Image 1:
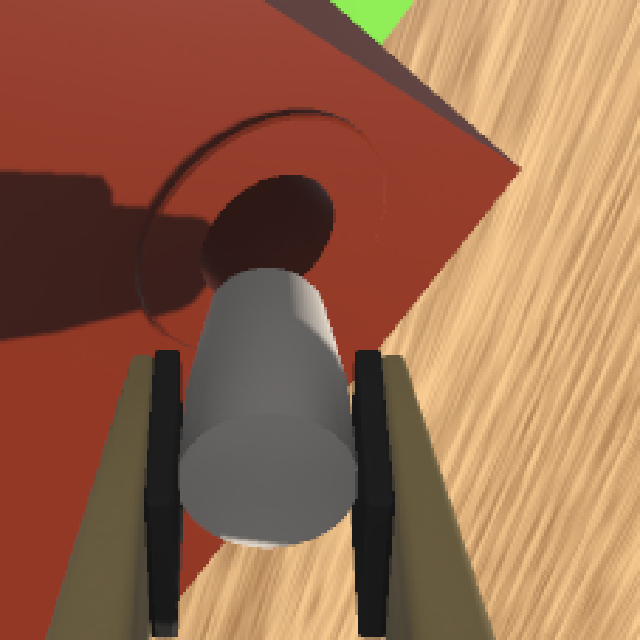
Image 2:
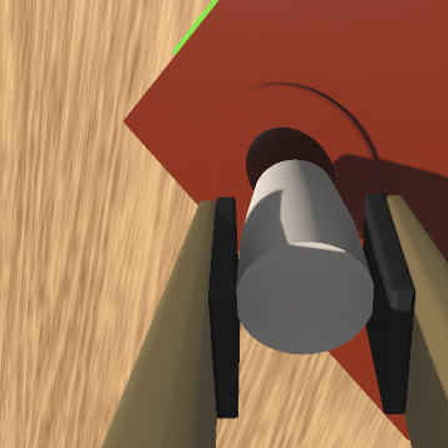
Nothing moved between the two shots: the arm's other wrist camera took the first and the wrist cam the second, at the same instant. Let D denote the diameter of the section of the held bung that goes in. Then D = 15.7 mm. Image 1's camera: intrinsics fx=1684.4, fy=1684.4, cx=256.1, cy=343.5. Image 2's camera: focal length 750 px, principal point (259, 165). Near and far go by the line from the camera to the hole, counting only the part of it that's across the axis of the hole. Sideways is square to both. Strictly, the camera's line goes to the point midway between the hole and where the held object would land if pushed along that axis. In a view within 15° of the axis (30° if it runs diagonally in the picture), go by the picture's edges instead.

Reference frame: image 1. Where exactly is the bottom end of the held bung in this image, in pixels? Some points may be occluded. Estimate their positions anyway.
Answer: (266, 314)
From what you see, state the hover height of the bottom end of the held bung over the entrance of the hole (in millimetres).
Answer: 9.2
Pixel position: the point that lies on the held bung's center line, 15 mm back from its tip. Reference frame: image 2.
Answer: (300, 251)
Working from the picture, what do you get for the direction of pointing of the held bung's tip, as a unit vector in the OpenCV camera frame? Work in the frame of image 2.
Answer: [-0.01, -0.46, 0.89]
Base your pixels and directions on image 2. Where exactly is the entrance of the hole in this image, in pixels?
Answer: (289, 174)
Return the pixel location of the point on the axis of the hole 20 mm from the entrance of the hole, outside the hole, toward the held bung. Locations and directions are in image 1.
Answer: (365, 348)
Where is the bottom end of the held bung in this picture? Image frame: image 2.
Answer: (294, 195)
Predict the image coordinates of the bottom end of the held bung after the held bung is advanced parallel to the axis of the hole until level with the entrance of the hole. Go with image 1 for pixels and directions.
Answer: (224, 265)
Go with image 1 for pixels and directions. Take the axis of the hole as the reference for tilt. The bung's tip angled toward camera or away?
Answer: away
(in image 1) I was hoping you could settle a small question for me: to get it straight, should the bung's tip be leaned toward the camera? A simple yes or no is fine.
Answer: Yes
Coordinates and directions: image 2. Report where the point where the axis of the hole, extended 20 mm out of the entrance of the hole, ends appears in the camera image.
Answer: (227, 228)
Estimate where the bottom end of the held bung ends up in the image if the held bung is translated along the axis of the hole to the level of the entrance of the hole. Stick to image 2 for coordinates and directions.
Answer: (319, 171)
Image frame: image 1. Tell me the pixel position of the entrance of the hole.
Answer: (268, 239)
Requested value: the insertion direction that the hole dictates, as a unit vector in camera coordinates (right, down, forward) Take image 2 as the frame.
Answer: [0.47, -0.37, 0.80]
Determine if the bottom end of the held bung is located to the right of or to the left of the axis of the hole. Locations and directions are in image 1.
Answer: left
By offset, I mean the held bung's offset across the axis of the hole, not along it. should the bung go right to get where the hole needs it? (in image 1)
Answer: yes
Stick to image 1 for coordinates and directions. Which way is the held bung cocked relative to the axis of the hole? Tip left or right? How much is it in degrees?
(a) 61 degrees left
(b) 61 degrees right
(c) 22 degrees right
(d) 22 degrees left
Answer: c
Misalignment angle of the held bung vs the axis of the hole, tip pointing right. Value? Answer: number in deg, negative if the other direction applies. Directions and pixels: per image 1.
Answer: 22
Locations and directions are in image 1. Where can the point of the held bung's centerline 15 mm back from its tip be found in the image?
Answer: (267, 409)
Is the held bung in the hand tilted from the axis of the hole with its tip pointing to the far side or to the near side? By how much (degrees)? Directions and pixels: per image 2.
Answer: 18 degrees to the far side
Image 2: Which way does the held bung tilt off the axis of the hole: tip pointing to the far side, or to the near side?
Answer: far side
